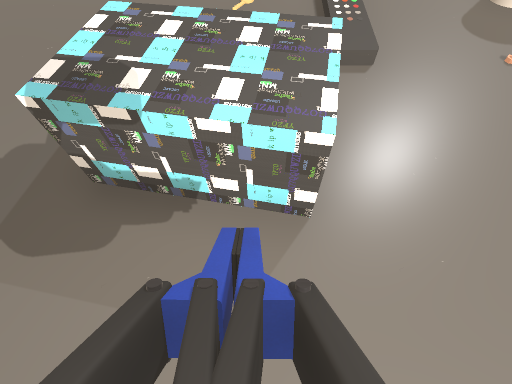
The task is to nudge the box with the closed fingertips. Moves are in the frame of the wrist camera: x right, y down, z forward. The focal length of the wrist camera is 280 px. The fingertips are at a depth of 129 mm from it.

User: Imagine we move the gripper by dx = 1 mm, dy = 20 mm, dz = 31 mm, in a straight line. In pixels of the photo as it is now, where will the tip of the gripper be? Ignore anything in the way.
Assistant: (245, 272)

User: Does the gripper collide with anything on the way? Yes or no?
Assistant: No
